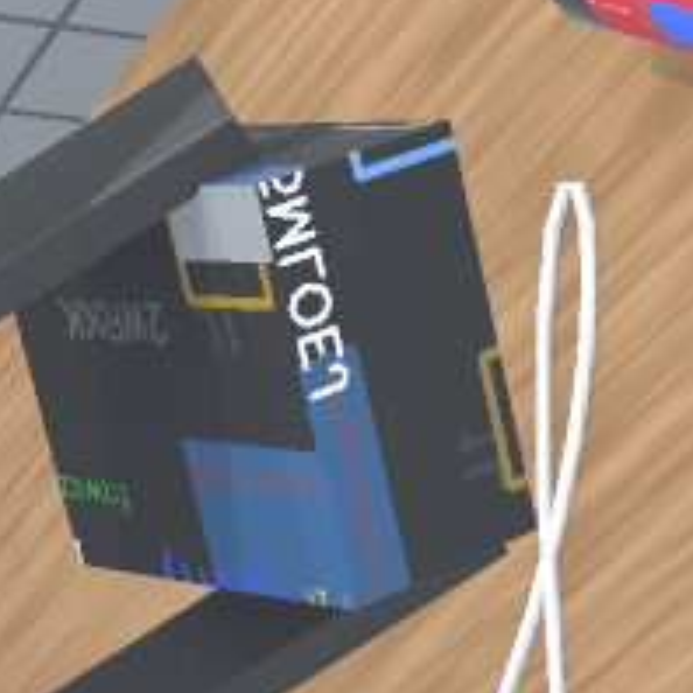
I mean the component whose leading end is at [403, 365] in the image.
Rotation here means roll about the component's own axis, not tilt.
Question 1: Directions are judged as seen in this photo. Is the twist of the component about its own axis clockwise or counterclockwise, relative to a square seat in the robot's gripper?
clockwise
